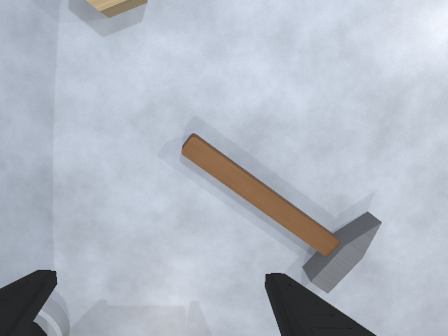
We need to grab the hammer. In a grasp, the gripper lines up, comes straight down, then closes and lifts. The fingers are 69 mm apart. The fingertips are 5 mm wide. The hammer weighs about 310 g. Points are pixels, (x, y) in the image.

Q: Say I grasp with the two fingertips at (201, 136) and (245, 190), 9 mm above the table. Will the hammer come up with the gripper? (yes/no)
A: no
